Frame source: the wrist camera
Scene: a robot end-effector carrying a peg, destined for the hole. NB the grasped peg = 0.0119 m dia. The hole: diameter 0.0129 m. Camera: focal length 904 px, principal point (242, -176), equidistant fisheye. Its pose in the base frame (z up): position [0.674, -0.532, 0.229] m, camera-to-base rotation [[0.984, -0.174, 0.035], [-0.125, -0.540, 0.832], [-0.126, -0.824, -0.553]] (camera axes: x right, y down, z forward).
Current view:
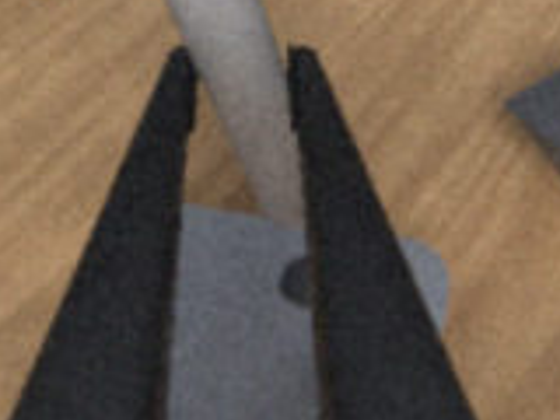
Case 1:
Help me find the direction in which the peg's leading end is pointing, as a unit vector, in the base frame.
[0.13, -0.02, -0.99]
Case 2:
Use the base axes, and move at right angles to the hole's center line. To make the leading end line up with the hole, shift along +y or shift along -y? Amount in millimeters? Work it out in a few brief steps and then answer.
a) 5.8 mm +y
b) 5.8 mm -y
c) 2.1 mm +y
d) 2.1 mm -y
Move right ≈ 0.2 mm, along [1.00, -0.04, 0.00]
Move to the far side ≈ 5.8 mm, along [0.04, 1.00, 0.00]
y: 0.2 × -0.04 + 5.8 × 1.0 = 5.8 mm
Answer: a
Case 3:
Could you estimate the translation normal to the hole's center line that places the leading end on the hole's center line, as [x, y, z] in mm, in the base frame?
[0.4, 5.8, 0.0]
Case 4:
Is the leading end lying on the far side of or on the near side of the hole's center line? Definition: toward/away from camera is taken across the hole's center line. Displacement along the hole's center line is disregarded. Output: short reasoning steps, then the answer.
Leading end at (296, 201), hole at (310, 279)
Gap along the axis ≈ 42.0 mm
Pushed straight in, it lands at (312, 302)
Its miss has a component of 23.5 px to the near side
Scale that way ≈ 4.07 px/mm
Offset = 23.5 / 4.07 = 5.8 mm
Answer: Near side
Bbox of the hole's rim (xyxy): [280, 253, 340, 305]
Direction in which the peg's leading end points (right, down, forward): [0.25, 0.80, 0.54]
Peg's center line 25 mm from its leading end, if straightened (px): (283, 115)
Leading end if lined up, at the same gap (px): (293, 174)
